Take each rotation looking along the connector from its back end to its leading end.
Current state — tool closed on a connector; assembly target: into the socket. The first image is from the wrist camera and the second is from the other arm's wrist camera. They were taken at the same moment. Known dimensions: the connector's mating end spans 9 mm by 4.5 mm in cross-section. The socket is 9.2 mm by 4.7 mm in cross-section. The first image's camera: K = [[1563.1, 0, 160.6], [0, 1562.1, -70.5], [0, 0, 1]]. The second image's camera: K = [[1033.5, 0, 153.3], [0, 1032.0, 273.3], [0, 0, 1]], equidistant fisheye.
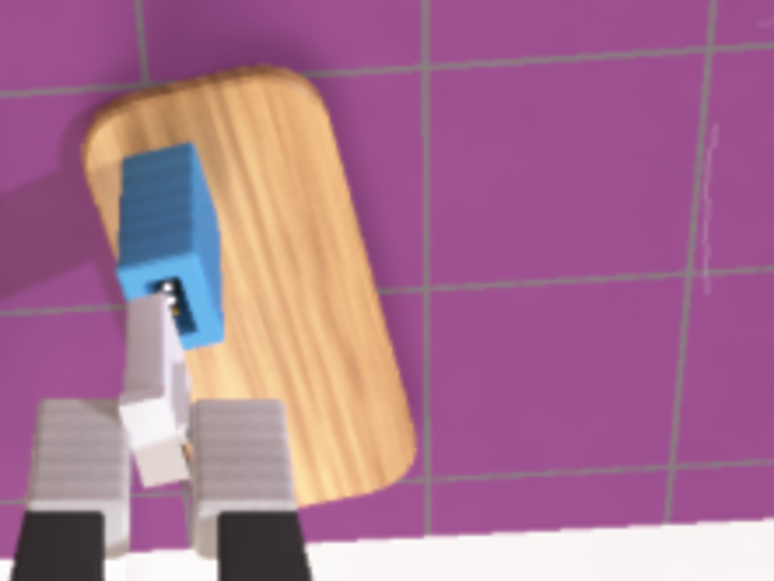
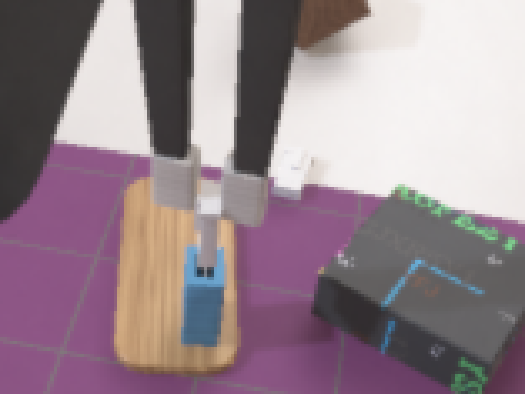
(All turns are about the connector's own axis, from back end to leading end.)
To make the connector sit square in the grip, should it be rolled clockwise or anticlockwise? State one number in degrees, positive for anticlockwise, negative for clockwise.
-15
